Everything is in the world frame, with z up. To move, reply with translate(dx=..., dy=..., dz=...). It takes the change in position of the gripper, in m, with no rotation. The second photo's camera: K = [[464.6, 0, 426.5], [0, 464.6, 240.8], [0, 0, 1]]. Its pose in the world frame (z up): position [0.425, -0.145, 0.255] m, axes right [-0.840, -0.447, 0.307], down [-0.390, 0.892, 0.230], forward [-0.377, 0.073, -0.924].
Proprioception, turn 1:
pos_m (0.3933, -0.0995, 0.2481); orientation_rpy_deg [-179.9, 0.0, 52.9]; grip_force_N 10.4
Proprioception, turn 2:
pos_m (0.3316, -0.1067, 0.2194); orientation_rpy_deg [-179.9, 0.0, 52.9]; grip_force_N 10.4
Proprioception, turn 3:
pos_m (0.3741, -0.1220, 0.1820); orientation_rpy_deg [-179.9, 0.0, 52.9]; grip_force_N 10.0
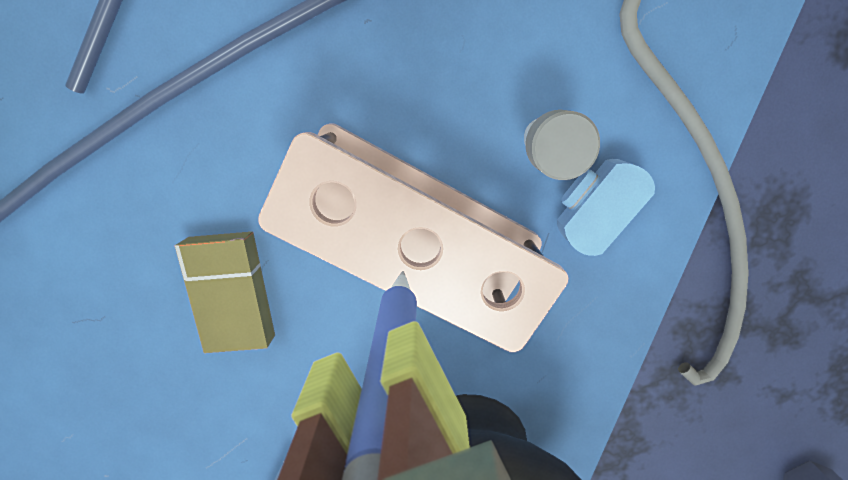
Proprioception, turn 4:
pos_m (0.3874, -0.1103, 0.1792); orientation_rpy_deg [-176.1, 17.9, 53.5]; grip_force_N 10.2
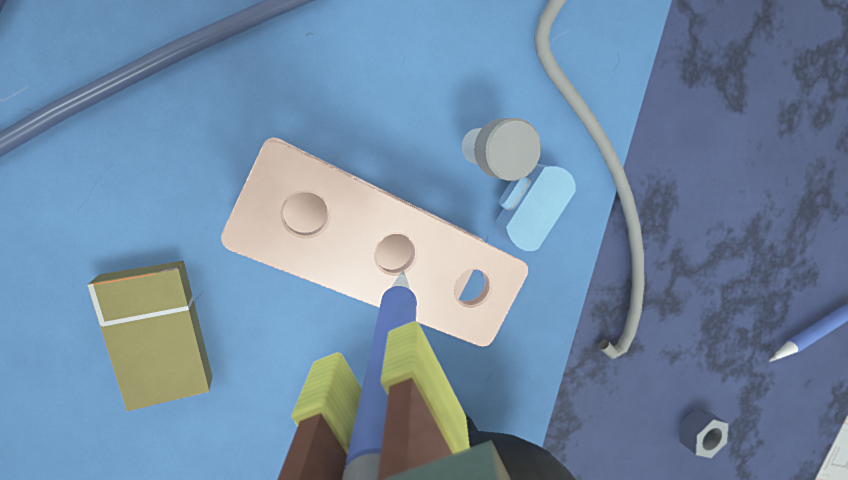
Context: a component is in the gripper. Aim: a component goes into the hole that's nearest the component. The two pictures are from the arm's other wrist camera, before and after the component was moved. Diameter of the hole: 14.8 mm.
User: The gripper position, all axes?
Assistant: (0.3874, -0.1103, 0.1792)
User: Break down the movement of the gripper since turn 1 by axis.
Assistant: (-0.0059, -0.0108, -0.0689)
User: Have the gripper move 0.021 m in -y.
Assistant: translate(dx=0.0000, dy=-0.0210, dz=0.0000)
